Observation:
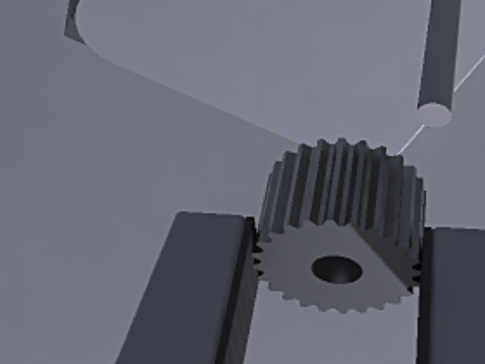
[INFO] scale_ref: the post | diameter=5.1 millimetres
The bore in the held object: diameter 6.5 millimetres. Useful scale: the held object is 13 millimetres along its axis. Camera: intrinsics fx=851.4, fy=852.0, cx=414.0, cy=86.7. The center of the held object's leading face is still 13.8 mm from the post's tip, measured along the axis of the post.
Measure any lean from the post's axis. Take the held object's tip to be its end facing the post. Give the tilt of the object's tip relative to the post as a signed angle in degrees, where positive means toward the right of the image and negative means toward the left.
-3°

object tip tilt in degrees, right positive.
-3

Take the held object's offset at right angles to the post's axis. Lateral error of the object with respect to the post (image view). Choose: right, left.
Left
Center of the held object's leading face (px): (347, 189)
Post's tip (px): (433, 115)
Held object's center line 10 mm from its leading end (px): (339, 253)
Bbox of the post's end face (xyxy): [416, 103, 451, 127]
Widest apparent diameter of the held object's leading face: 142 px
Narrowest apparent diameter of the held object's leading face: 86 px
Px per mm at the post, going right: 6.9
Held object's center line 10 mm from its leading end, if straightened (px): (335, 251)
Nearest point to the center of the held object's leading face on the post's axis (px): (425, 189)
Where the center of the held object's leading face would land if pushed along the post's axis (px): (361, 116)
